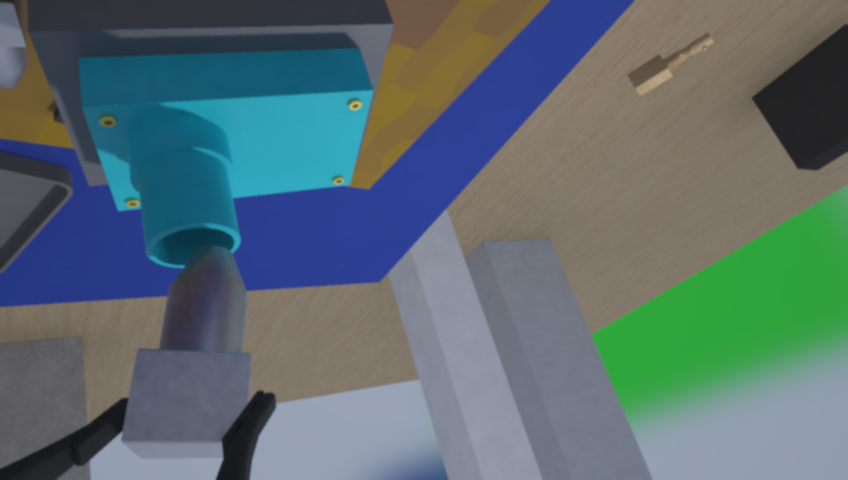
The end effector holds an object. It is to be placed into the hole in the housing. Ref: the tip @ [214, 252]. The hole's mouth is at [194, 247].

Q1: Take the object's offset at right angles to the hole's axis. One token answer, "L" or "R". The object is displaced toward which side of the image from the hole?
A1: R
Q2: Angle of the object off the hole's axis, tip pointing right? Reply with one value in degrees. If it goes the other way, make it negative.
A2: 15
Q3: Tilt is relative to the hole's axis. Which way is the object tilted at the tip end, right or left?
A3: Right
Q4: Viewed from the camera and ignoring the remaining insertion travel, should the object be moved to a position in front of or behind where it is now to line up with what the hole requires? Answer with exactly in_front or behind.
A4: behind
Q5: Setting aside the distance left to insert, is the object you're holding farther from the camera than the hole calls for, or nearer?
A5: Nearer
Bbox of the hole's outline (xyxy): [152, 227, 234, 265]
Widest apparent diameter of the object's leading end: 36 px
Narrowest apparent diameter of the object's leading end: 14 px
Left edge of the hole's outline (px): [153, 253]
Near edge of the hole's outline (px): [191, 228]
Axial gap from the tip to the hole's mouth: 4 mm
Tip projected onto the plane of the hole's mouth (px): [212, 242]
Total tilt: 15°
